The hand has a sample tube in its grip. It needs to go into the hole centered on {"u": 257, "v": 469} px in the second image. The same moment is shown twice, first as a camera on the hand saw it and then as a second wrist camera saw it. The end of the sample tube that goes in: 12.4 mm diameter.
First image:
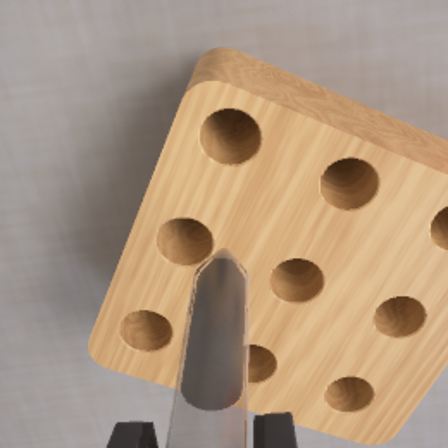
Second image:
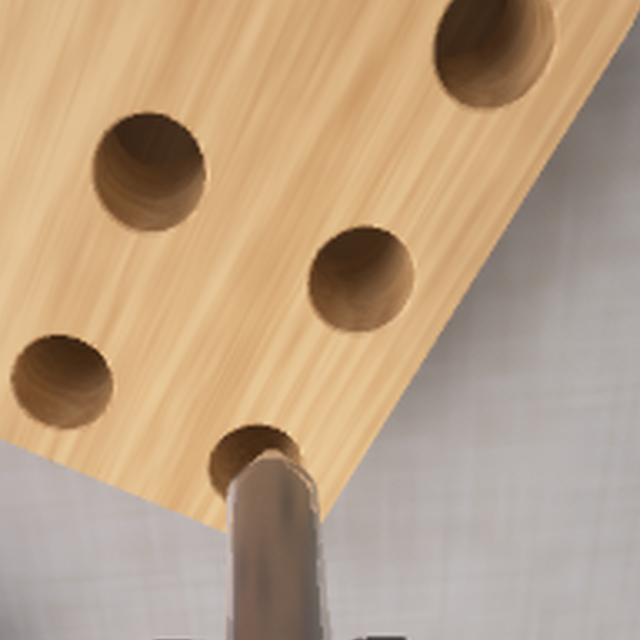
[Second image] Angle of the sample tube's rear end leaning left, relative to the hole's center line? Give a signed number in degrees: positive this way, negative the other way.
+1
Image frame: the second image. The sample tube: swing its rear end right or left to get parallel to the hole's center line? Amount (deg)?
Right, 1 degree
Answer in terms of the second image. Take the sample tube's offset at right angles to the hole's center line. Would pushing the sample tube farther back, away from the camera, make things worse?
No
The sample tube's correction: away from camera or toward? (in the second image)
Away from the camera.
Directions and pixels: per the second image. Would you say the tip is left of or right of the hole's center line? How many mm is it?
Right, 2 mm
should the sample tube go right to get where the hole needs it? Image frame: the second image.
no
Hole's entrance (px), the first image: (230,138)
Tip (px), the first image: (224,253)
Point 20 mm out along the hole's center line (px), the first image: (224,170)
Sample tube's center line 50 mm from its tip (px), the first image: (208,428)
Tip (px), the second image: (271,459)
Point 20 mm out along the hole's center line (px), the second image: (260,531)
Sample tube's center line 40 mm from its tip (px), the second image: (277,626)
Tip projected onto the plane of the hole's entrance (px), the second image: (265,372)
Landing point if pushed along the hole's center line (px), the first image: (231,196)
